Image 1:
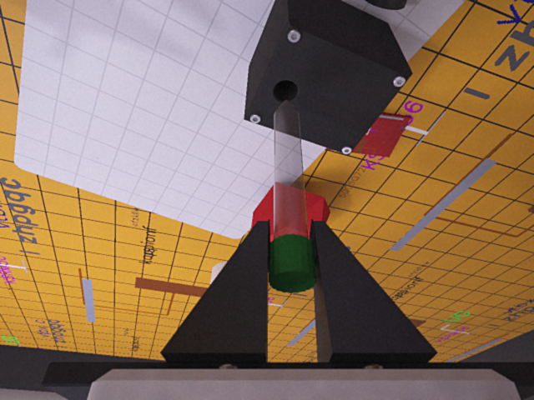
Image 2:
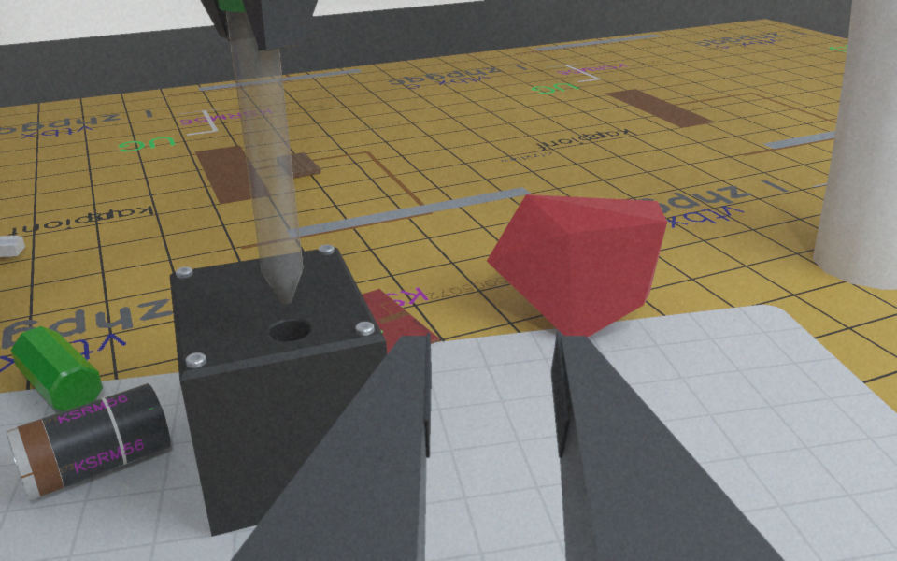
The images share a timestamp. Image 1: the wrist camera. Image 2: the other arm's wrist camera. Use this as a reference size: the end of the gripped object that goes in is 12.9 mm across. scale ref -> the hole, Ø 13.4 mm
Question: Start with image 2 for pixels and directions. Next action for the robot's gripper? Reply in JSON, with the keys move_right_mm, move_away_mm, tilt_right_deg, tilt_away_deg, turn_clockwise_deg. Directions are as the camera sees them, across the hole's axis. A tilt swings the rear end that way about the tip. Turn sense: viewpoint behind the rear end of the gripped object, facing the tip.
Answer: {"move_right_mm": 0.0, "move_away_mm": 0.0, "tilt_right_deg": 0, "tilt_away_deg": 0, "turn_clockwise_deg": 0}
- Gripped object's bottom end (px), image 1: x=286, y=102
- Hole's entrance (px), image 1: x=285, y=91
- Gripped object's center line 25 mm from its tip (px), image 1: x=287, y=132
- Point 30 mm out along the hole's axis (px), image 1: x=287, y=125
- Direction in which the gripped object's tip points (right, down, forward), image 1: [0.00, -0.75, 0.66]
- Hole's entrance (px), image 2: x=289, y=329
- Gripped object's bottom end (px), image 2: x=286, y=301
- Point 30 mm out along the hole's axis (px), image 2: x=279, y=246
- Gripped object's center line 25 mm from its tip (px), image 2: x=277, y=230
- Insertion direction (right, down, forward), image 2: [0.02, 0.88, 0.47]
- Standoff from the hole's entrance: 10.4 mm
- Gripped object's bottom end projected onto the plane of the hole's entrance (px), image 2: x=289, y=329
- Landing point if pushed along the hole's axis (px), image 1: x=285, y=91

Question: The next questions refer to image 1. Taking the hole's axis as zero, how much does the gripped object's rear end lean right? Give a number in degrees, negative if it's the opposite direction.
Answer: 0
